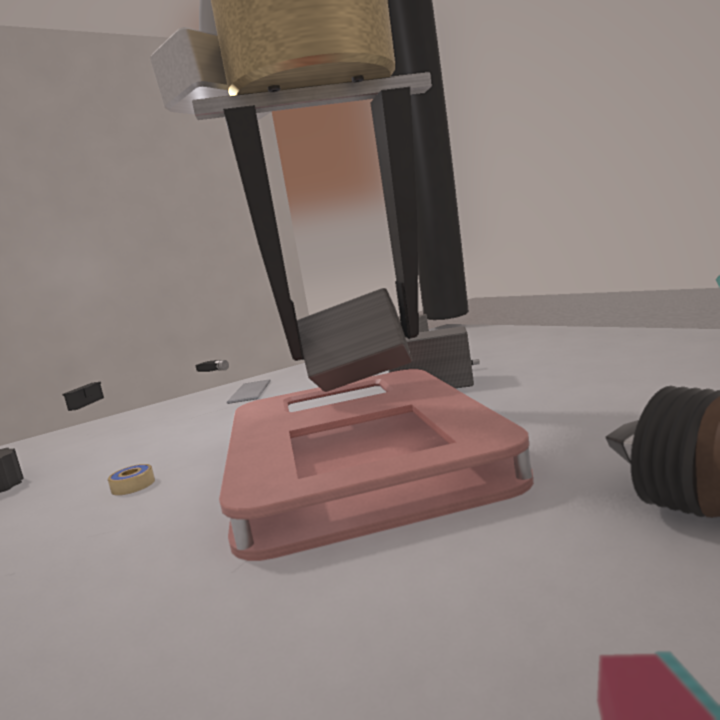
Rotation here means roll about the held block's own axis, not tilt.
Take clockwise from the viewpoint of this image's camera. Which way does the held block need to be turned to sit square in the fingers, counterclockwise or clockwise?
Clockwise
